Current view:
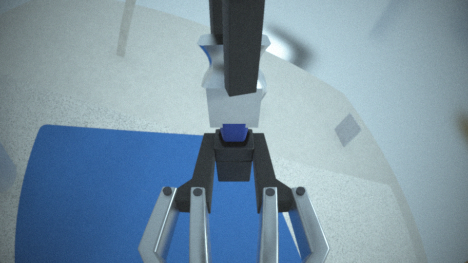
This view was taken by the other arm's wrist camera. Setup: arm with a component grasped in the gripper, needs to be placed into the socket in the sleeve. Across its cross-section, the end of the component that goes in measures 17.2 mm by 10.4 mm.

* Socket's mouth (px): (233, 138)
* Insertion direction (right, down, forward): [0.00, 0.70, 0.72]
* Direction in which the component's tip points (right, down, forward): [0.00, 0.70, 0.71]
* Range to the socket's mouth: 11.9 cm
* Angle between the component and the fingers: 0°
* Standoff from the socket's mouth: 1.1 mm
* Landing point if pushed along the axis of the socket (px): (234, 136)
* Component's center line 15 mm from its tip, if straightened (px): (234, 116)
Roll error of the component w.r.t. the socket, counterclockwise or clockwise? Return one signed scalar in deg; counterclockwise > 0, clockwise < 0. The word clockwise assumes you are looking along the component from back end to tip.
0
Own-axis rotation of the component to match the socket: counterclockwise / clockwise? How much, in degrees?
0°
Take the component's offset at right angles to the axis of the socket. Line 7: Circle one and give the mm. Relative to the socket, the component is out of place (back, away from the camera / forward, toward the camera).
Back, away from the camera, 1.2 mm
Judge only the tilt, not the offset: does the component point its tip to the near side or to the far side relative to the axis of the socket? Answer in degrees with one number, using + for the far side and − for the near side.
0
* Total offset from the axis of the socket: 1.2 mm
